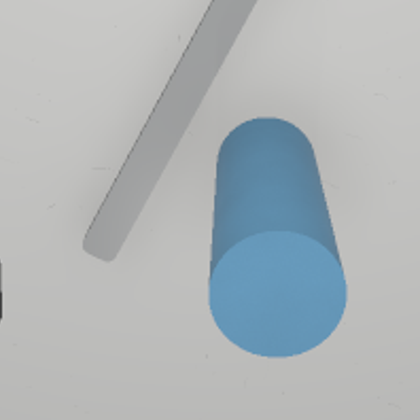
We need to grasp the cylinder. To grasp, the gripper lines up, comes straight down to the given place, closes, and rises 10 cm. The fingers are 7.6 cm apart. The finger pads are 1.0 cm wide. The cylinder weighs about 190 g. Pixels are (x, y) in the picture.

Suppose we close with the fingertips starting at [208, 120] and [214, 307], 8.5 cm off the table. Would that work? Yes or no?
No
